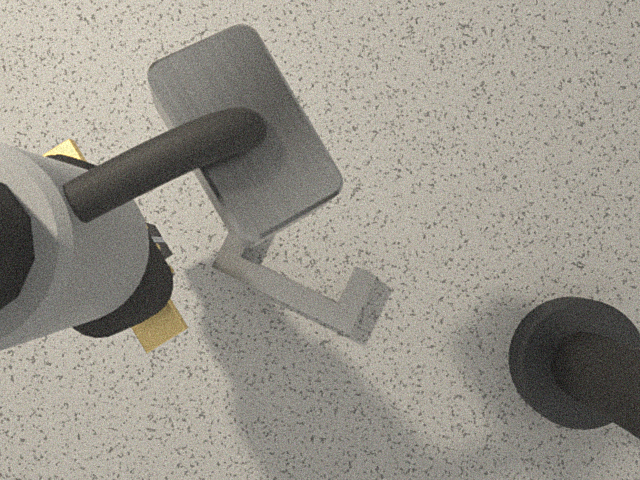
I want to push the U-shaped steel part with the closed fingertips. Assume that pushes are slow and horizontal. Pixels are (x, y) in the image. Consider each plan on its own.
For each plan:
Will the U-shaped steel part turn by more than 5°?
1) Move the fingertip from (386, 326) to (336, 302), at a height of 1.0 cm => No
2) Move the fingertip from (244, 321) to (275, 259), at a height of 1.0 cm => Yes
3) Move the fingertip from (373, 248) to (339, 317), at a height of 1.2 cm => Yes
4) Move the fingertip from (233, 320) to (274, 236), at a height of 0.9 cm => Yes
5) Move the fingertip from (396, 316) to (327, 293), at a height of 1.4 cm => No
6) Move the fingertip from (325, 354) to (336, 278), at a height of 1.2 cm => Yes
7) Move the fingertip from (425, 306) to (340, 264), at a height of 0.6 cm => Yes
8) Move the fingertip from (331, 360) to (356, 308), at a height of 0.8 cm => Yes
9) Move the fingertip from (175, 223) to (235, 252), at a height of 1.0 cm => No
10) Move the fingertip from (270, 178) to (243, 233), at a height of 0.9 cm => Yes
